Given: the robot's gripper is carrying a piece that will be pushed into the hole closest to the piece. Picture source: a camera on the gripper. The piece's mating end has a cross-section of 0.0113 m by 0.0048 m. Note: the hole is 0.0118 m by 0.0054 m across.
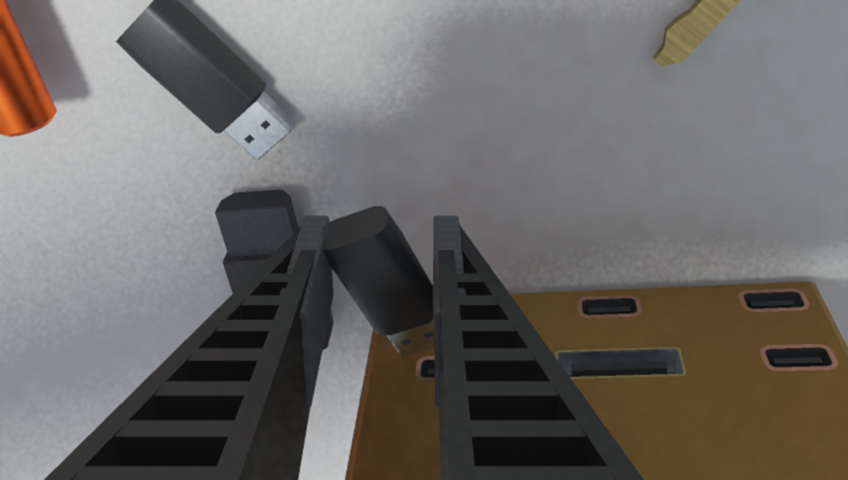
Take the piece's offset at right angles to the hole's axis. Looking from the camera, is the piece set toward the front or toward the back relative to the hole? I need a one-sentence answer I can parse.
It is set toward the back.
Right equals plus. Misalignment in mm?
-4 mm
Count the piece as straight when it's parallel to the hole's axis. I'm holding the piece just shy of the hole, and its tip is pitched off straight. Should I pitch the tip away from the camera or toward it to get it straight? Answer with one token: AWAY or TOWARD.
TOWARD
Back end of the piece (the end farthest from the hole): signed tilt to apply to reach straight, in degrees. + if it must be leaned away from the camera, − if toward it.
6.5°
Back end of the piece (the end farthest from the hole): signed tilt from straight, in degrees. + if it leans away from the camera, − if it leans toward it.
-6.5°
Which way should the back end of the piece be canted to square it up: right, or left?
It should be canted right.
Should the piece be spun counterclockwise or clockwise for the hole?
Clockwise
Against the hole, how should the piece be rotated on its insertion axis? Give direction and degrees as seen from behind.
Clockwise 4.8°
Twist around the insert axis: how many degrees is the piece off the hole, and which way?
4.8°, counterclockwise
